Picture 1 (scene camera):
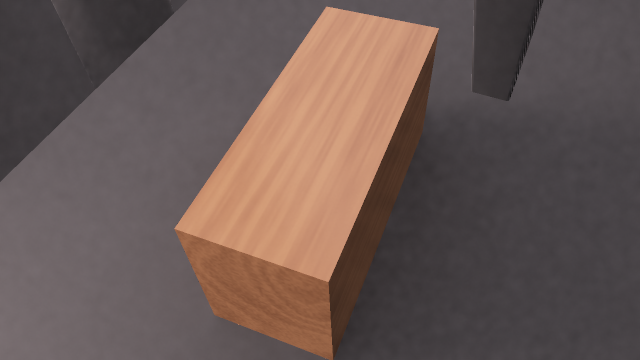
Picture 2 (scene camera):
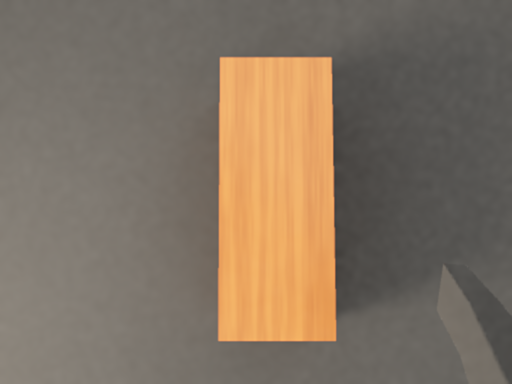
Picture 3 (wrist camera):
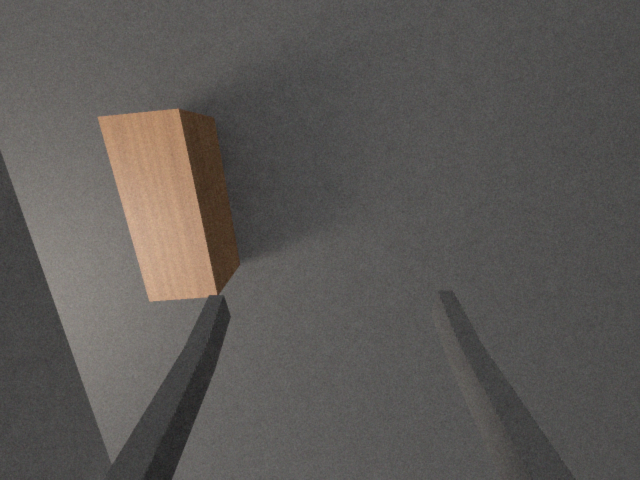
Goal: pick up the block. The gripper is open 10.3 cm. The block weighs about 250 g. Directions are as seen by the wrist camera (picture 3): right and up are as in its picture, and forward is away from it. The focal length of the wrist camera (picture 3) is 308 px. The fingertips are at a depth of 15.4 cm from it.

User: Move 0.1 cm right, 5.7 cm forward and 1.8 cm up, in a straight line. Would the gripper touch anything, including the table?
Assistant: No.
